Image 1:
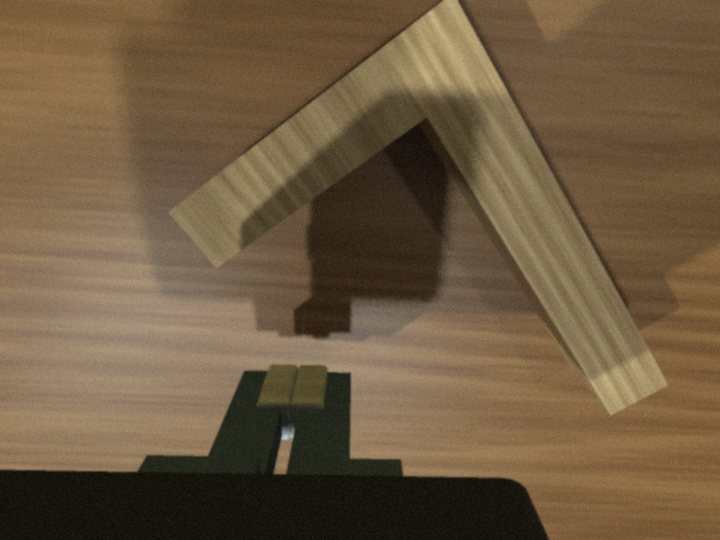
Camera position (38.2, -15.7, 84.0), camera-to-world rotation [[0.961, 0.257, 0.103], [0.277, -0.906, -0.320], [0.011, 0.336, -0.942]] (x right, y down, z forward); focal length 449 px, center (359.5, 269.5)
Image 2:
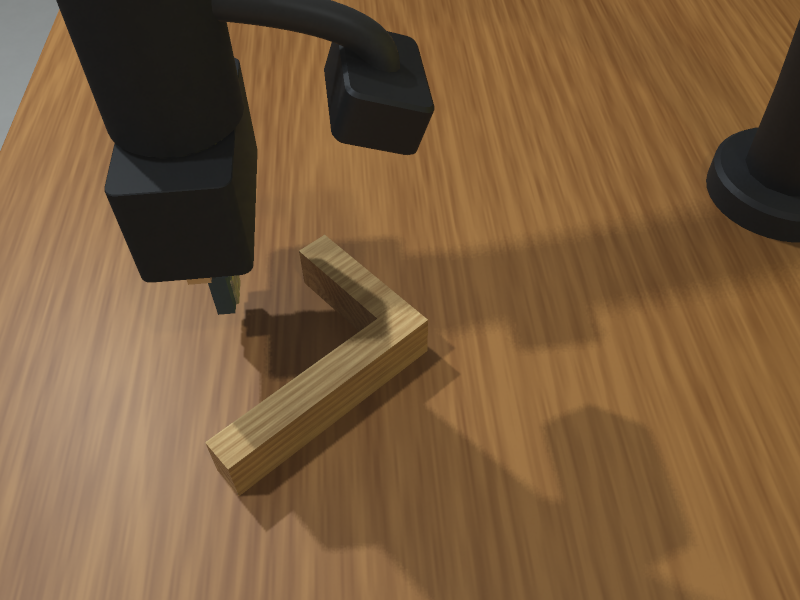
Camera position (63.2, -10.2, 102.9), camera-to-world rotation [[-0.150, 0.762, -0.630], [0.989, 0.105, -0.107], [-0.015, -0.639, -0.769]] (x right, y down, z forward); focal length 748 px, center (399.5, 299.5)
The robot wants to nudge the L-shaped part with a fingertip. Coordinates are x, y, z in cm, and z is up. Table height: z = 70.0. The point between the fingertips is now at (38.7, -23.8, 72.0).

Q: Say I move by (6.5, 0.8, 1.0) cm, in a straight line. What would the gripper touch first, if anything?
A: Nothing

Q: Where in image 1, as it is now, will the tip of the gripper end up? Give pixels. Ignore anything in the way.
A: (511, 425)

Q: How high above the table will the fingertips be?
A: 2.9 cm

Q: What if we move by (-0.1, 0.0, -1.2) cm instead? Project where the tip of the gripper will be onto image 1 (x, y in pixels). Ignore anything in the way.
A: (299, 359)

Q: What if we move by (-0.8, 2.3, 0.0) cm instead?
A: (289, 308)

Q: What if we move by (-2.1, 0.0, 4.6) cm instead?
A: (176, 481)

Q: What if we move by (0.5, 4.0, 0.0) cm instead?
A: (348, 268)

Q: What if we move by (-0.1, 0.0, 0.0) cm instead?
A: (295, 380)

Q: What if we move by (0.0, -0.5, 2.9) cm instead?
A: (280, 463)
